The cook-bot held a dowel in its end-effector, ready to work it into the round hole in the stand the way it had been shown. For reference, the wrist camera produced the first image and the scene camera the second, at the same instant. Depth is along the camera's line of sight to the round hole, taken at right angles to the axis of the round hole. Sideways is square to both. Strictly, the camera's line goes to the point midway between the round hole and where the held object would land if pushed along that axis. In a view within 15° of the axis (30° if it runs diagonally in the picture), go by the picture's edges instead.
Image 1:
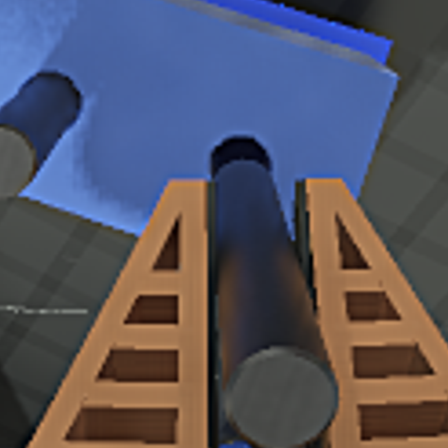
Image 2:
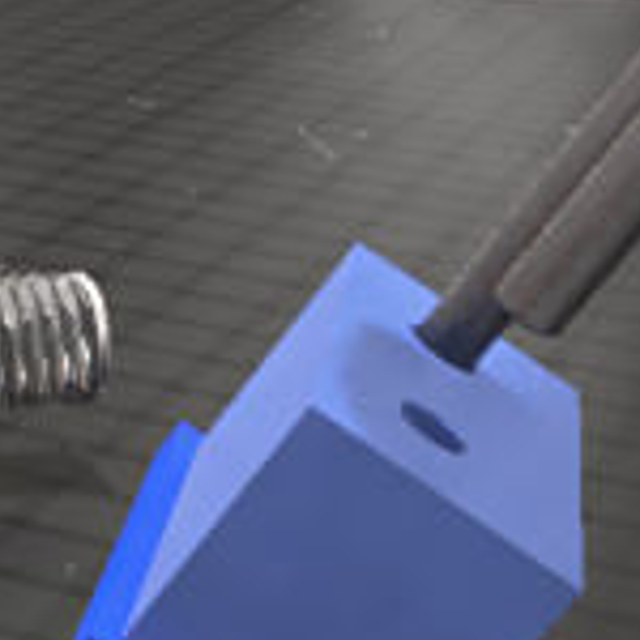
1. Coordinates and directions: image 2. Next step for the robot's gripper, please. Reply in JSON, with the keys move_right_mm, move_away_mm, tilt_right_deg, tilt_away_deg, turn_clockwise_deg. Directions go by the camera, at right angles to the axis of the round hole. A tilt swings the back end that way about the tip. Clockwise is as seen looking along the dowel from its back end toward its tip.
{"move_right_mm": 0.1, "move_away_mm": 0.0, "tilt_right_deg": 0, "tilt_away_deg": 0, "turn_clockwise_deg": 0}
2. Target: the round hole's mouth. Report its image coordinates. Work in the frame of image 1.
(239, 166)
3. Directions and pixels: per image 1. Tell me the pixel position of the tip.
(243, 189)
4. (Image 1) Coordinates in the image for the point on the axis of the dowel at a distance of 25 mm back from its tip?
(253, 246)
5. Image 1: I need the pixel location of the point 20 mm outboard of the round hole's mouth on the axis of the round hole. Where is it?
(246, 202)
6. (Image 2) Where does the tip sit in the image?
(524, 315)
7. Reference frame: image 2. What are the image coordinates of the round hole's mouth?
(432, 427)
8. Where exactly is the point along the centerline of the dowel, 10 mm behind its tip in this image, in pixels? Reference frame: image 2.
(601, 223)
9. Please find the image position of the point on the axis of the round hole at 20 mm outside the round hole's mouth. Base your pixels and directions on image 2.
(582, 248)
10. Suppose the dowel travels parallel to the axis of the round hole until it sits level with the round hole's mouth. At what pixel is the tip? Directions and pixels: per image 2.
(431, 426)
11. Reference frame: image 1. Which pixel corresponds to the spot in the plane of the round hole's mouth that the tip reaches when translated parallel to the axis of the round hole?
(239, 167)
